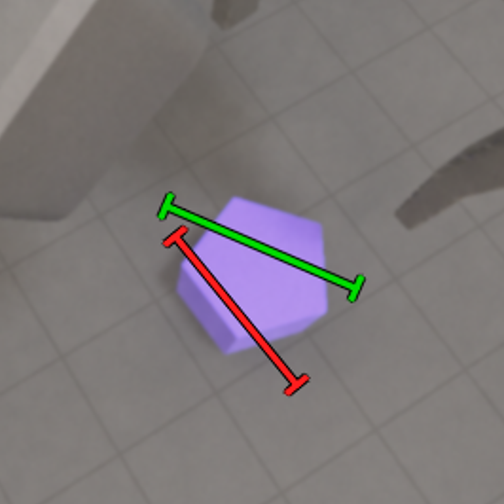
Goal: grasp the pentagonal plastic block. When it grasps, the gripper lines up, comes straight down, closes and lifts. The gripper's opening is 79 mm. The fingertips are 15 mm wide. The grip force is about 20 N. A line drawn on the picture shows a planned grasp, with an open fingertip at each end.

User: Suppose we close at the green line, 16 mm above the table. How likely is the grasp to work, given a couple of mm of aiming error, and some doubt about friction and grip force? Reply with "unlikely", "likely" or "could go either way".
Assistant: likely
